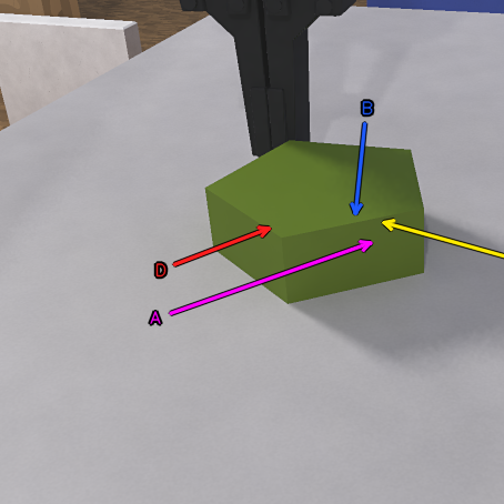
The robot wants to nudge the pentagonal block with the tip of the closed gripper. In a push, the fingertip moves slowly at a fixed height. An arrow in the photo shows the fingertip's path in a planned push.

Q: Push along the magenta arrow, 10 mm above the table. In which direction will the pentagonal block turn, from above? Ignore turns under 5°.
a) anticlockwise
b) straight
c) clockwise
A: a
